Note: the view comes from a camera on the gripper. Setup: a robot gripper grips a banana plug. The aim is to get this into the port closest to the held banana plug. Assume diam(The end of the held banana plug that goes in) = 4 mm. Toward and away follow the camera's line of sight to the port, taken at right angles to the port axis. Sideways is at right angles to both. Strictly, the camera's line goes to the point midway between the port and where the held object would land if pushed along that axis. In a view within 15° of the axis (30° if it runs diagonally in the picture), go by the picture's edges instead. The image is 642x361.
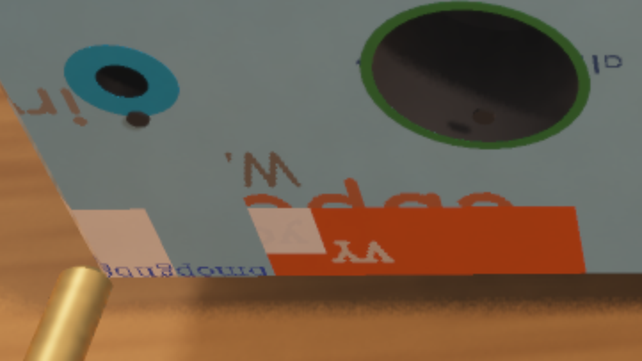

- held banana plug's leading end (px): (88, 275)
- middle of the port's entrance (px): (122, 81)
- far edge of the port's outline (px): (116, 95)
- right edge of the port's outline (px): (148, 89)
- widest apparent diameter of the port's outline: 55 px
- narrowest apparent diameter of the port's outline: 31 px
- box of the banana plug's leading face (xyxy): [69, 265, 107, 285]
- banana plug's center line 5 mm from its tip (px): (65, 332)
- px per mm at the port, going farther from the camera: 6.8
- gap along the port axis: 21.7 mm
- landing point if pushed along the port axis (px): (170, 62)
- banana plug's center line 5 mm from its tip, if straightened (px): (66, 333)
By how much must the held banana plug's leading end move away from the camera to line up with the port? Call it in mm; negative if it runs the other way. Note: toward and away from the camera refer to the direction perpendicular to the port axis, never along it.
4.6
